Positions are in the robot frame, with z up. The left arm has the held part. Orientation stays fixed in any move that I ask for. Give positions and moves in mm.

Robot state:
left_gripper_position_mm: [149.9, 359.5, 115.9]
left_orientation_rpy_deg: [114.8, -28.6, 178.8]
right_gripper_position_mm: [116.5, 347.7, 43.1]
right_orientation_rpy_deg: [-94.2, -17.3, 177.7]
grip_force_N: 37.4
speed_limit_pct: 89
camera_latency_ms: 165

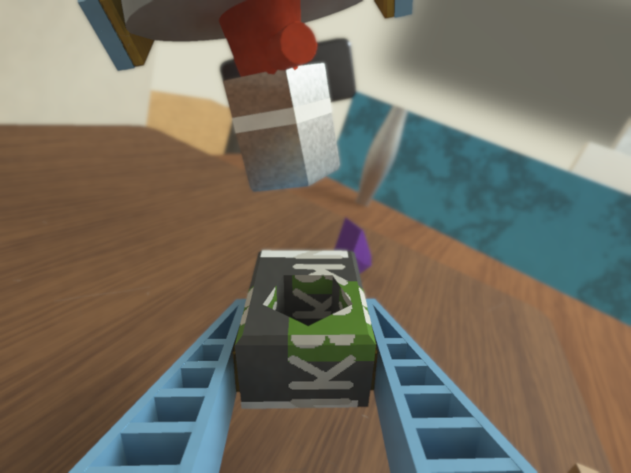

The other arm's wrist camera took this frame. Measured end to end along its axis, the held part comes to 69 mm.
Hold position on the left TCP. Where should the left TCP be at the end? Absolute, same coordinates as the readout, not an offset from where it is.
[149.9, 359.5, 115.9]
